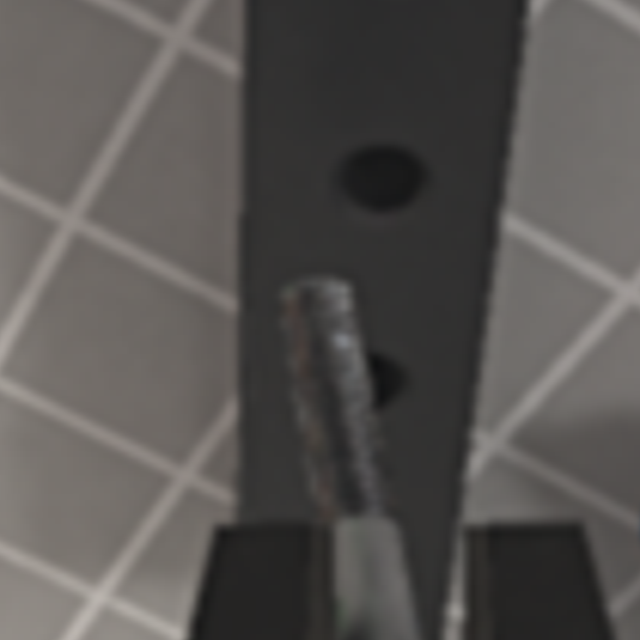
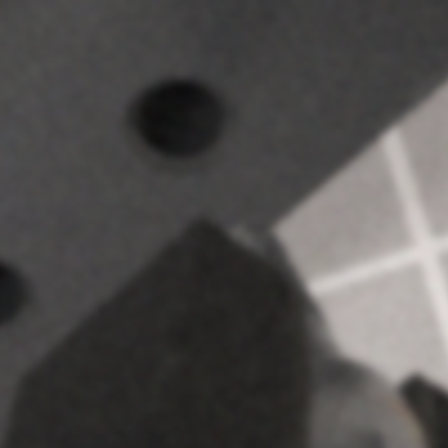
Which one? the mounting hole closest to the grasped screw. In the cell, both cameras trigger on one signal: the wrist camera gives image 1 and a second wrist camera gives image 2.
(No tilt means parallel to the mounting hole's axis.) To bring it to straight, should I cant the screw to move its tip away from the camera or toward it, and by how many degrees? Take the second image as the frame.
Tip toward the camera, 18.0°
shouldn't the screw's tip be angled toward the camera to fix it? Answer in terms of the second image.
yes
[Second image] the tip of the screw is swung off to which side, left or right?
left
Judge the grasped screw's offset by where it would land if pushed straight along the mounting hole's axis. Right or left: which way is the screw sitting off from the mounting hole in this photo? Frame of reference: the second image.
right
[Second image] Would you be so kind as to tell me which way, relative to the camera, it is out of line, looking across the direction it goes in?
Away from the camera
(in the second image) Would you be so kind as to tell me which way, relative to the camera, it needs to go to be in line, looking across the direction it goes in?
Toward the camera
